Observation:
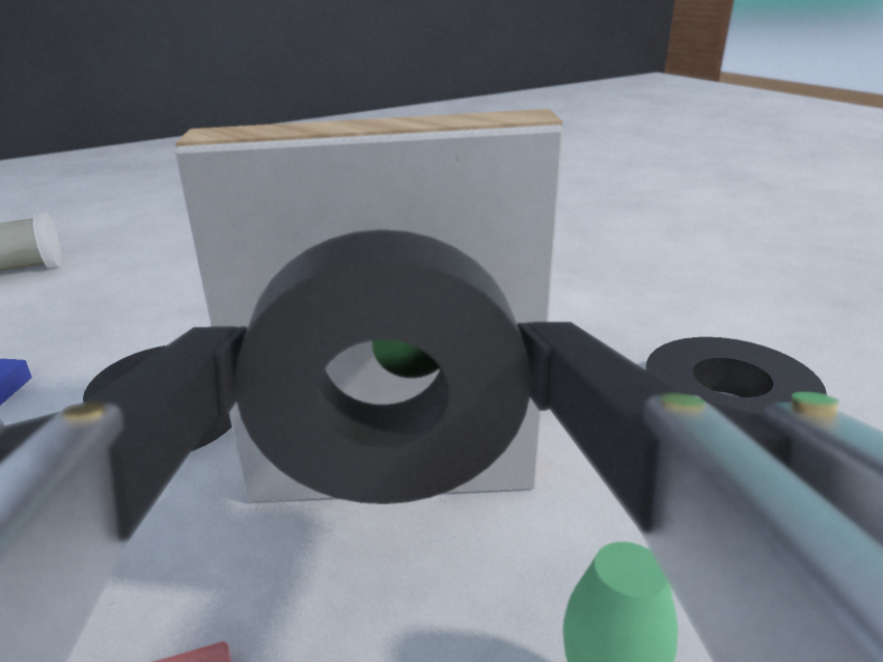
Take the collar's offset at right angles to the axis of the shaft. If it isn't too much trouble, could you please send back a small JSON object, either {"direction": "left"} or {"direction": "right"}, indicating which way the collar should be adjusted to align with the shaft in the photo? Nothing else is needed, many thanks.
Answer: {"direction": "right"}
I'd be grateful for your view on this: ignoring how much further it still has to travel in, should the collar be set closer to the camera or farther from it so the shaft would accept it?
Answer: closer
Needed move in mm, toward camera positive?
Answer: 1.0 mm
